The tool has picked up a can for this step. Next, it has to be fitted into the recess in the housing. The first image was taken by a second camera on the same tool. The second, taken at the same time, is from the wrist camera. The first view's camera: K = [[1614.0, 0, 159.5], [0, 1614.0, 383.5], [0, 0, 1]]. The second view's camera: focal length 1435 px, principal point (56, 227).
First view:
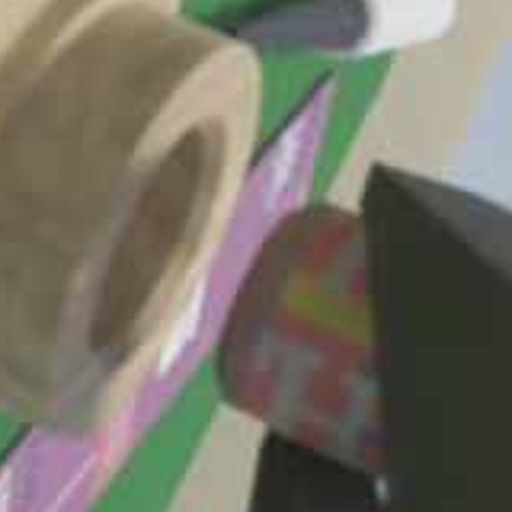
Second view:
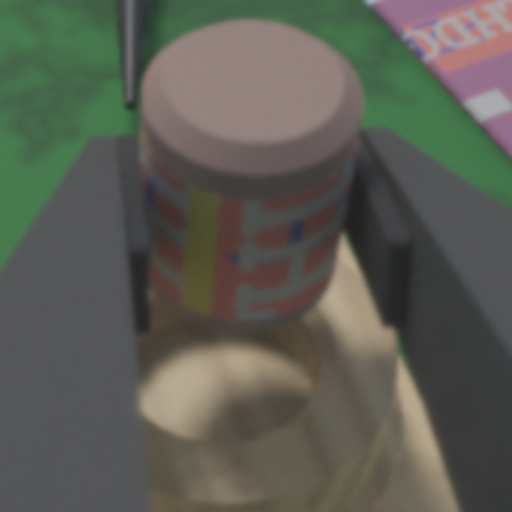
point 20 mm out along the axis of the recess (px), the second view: (228, 228)
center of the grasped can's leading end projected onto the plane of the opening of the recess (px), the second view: (231, 317)
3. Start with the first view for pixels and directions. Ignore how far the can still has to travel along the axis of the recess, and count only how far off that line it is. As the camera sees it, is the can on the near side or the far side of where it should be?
the far side
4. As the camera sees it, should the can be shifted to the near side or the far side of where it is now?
the near side
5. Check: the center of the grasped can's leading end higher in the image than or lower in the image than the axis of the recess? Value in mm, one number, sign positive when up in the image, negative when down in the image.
-0.1
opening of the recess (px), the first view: (160, 247)
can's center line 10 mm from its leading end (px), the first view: (354, 340)
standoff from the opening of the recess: 8.9 mm
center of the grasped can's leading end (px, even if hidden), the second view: (235, 266)
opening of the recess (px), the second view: (219, 348)
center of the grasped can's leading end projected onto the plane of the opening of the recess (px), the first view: (171, 254)
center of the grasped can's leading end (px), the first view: (256, 293)
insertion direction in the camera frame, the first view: [-0.87, -0.43, 0.24]
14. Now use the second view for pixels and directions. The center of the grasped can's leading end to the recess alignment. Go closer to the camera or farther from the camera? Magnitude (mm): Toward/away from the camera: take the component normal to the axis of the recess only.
closer, 4.4 mm
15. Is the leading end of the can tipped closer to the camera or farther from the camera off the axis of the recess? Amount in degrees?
0 degrees
